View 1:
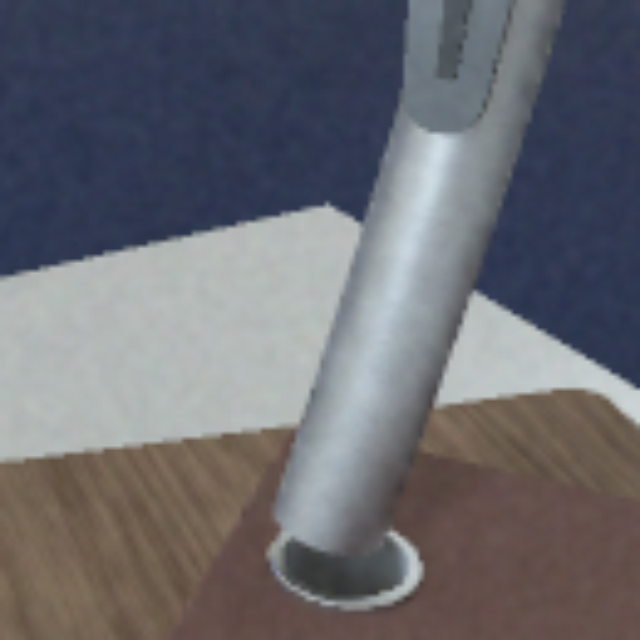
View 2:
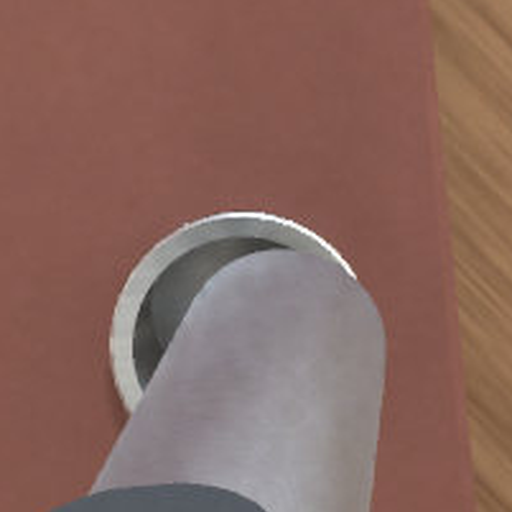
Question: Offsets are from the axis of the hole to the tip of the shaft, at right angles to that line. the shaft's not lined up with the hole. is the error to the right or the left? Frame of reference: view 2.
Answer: to the right
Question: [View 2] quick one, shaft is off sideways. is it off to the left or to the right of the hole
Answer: to the right
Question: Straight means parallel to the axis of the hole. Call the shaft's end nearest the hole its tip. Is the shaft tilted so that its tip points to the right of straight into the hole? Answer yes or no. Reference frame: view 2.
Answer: yes
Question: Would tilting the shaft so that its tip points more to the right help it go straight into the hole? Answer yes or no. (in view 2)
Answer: no
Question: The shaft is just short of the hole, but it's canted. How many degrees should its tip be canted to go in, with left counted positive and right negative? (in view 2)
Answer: +7°
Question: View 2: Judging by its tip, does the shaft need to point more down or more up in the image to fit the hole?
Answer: down
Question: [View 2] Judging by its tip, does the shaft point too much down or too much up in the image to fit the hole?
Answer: up
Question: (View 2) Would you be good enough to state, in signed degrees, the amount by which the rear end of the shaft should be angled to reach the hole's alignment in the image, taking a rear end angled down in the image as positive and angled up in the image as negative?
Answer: -10°
